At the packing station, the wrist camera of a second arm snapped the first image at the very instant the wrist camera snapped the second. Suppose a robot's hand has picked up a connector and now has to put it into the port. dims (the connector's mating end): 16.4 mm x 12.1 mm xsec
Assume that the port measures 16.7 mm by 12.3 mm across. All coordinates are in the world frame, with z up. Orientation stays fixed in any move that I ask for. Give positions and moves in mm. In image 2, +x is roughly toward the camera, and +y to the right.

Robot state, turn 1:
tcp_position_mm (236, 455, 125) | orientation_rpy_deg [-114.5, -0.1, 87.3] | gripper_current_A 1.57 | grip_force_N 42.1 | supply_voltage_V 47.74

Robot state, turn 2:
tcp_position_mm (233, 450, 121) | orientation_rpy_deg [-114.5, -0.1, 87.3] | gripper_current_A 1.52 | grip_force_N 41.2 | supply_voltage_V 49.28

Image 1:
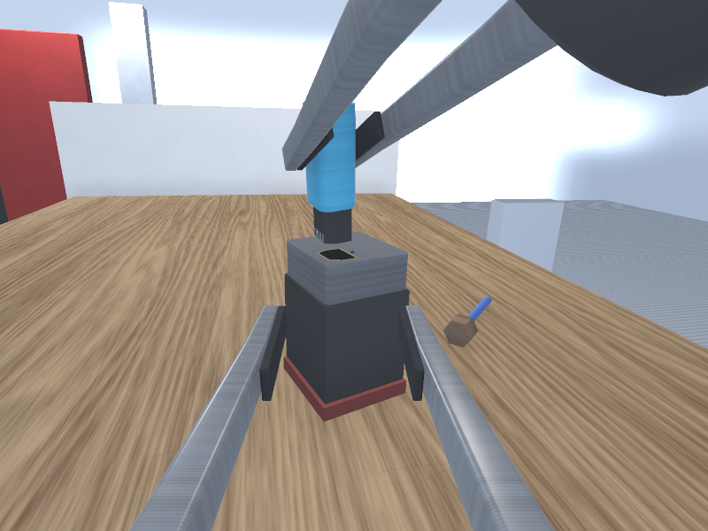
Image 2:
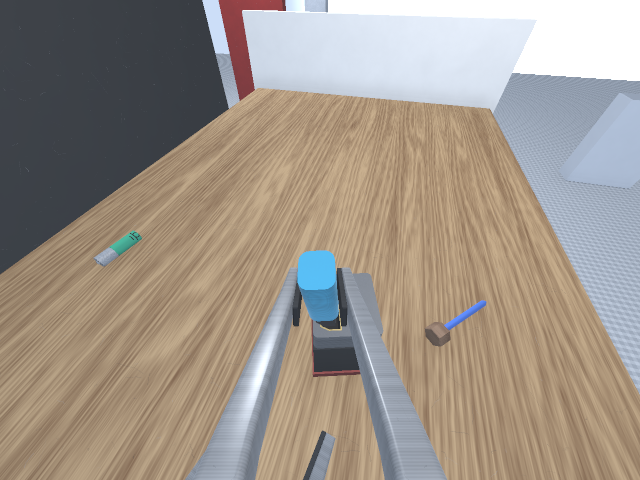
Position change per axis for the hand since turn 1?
(-3, -5, -4)

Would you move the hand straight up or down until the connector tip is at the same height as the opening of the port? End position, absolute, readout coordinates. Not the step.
(233, 450, 112)

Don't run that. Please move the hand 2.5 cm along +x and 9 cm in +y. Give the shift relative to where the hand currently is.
(25, 90, 0)
